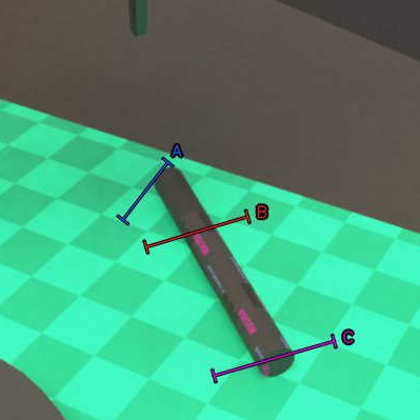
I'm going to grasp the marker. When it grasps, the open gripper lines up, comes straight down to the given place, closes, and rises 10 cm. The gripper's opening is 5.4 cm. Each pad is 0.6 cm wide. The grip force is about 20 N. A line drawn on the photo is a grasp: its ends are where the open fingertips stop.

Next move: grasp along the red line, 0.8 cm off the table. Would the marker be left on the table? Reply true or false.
false
